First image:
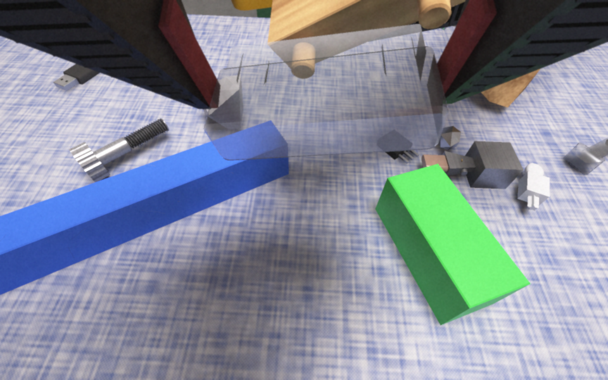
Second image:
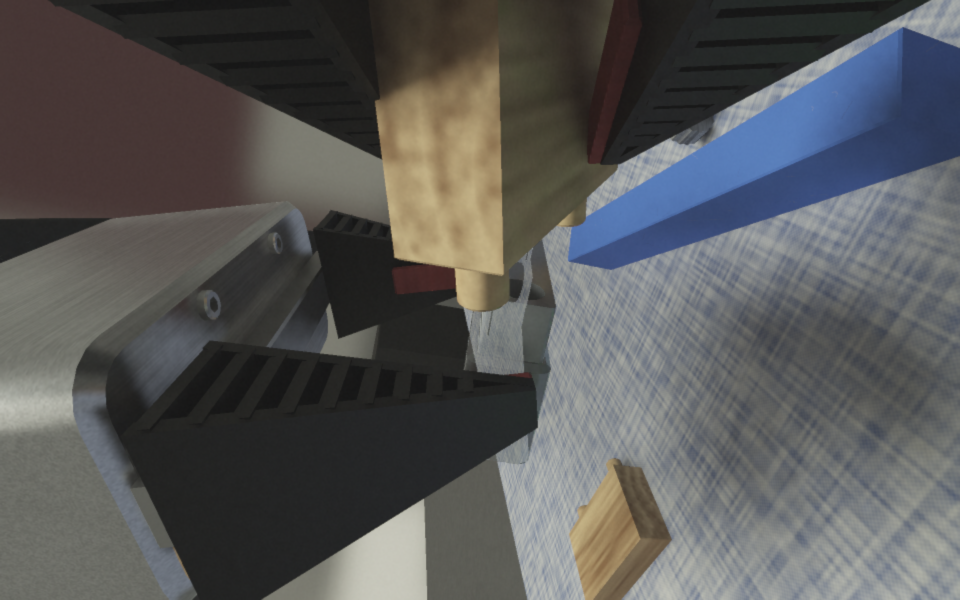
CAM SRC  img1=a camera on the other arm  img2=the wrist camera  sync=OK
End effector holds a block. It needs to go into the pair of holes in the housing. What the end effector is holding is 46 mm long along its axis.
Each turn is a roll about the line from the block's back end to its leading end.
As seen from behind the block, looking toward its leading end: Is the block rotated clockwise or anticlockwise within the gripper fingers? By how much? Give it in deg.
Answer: 23.4° clockwise
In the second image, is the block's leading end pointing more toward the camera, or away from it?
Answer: Away
